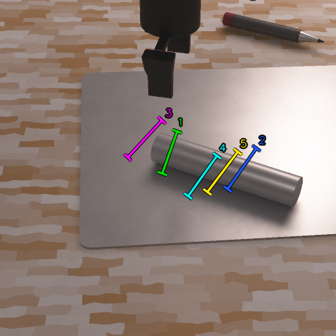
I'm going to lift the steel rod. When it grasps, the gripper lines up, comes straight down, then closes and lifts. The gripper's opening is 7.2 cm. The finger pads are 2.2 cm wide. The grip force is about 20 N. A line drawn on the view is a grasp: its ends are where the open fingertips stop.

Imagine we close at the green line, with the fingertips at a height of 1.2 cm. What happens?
It swings in the fingers, since they grip too far from its center of mass.
